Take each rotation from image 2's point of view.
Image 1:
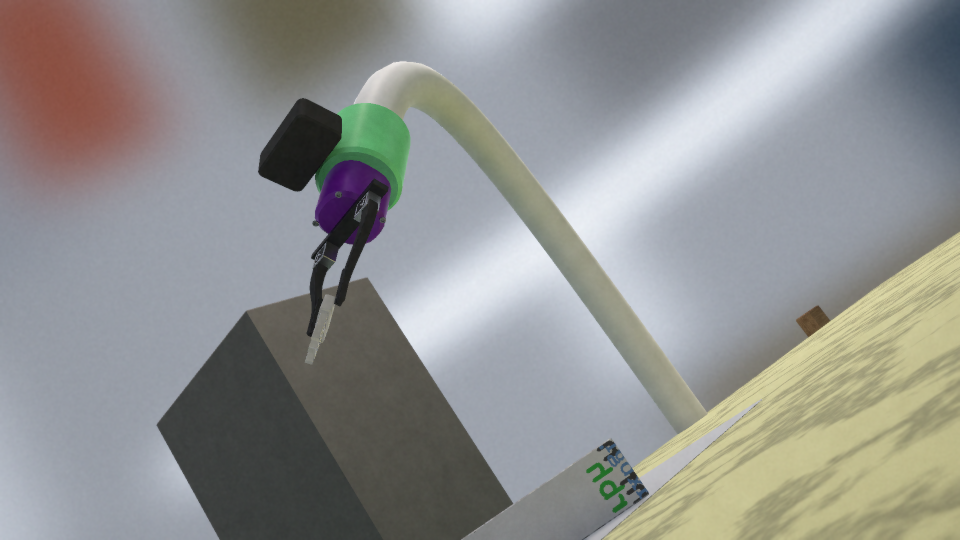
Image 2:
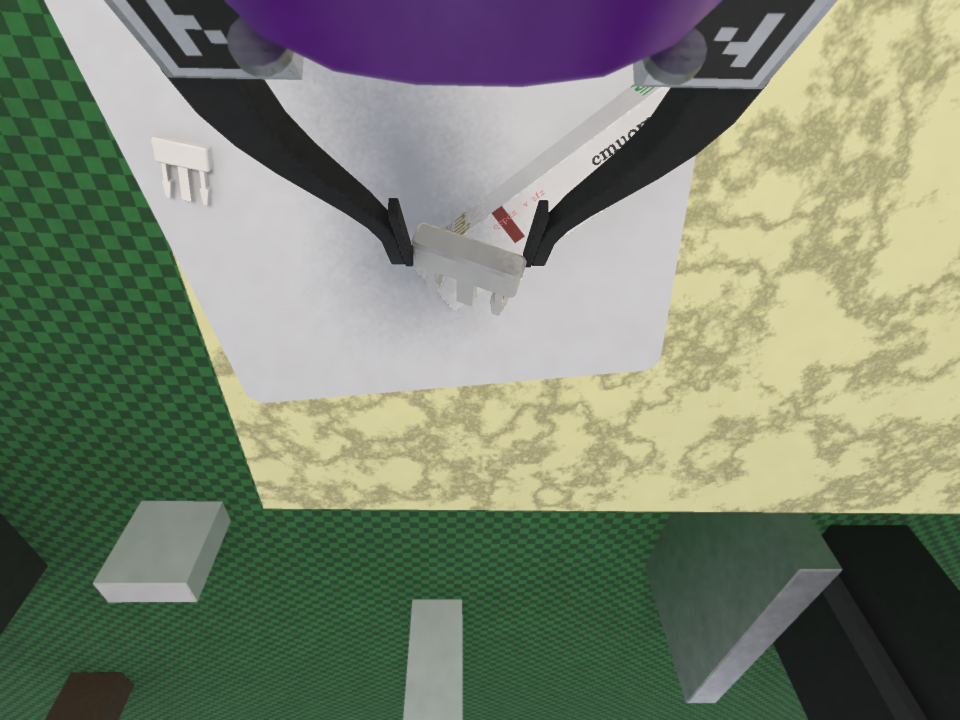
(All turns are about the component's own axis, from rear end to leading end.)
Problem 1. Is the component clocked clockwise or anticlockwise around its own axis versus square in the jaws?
Clockwise
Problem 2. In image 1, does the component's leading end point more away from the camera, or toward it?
Toward
